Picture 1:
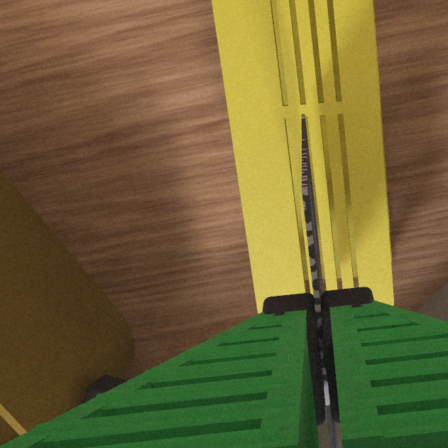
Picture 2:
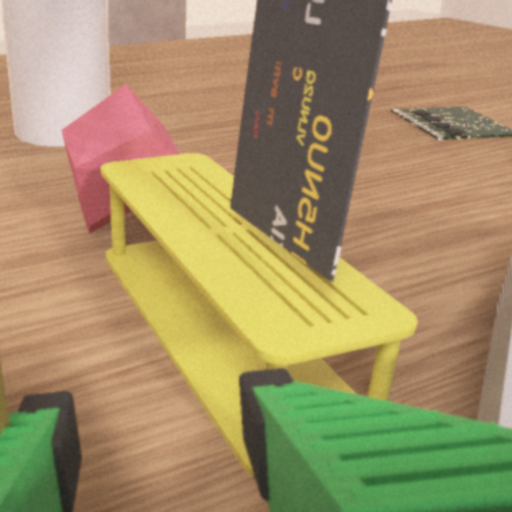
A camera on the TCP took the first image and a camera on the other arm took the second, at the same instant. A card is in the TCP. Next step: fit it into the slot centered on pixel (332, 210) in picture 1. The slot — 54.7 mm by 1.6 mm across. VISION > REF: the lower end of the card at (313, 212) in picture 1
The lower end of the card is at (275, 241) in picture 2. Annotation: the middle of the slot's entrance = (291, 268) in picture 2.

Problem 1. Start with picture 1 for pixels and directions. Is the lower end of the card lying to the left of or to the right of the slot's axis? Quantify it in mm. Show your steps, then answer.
Tip at (313, 212), slot at (332, 210)
Gap along the axis ≈ 7.7 mm
Pushed straight in, it lands at (316, 204)
Its miss has a component of 17.0 px to the left
Scale that way ≈ 3.52 px/mm
Offset = 17.0 / 3.52 = 4.8 mm
Answer: left, 4.8 mm

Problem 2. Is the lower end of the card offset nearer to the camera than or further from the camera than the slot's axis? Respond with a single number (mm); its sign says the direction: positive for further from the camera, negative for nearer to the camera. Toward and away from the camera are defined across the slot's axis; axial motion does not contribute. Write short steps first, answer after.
Picture 1: tip at (313, 212), slot at (332, 210)
Picture 2: tip at (275, 241), slot at (291, 268)
Let g be the gap along the axis, d the offset away from picture 1's camera, and s the offset to the right in picture 1
s ≈ -4.8 mm
In picture 1 it looks 1.6 mm out along the axis: 0.32 g + 0.95 d + 0.04 s = 1.6
In picture 2 it looks 6.7 mm out along the axis: 0.89 g - 0.44 d + 0.11 s = 6.7
Solving: g = 7.8 mm, d = -0.7 mm
Answer: -0.7

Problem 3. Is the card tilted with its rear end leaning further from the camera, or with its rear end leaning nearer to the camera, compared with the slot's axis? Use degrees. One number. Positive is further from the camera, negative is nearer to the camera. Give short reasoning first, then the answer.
Tip at (313, 212)
50 mm back along its center line: (317, 276)
If it were straight, that would be at (293, 290)
The difference has a component of 18.4 px nearer to the camera
At about 4.4 px/mm, that's 18.4 / 4.4 = 4.2 mm
Its rear end leans asin(4.2 / 50) = 5° that way, so its tip points further from the camera
Answer: -5

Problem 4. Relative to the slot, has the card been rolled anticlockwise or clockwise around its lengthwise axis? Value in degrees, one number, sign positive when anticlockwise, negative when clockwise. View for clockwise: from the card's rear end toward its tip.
0

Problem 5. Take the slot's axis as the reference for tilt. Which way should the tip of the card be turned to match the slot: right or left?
Right

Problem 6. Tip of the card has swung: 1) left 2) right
1

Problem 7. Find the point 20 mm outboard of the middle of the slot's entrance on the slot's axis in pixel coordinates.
(327, 235)

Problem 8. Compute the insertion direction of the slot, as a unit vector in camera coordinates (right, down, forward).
[0.06, -0.35, 0.94]

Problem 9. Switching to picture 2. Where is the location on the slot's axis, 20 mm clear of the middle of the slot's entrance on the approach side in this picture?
(299, 196)

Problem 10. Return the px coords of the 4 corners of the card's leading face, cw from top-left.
(231, 210), (234, 210), (330, 279), (326, 280)

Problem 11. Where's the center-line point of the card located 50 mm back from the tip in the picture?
(309, 33)

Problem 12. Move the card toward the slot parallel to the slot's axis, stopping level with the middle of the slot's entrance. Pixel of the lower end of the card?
(272, 267)

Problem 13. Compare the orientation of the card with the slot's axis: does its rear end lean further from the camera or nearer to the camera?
further

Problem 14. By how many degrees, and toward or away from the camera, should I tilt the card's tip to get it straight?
6 degrees, away from the camera.
